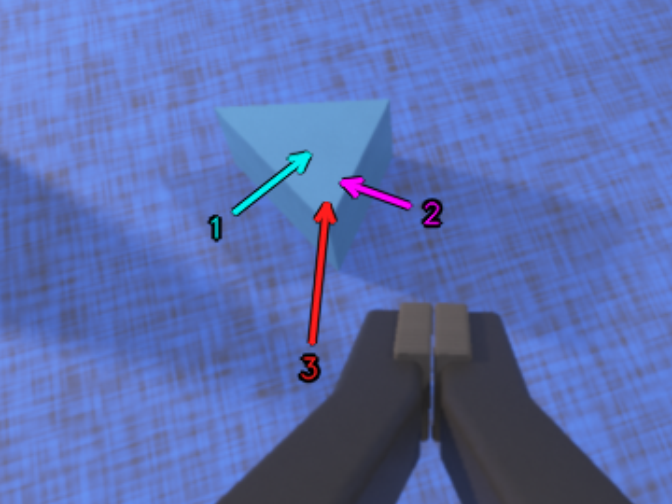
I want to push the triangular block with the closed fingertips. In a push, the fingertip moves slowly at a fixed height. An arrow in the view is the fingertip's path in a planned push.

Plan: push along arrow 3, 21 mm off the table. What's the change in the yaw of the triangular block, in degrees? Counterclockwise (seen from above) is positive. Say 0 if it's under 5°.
13
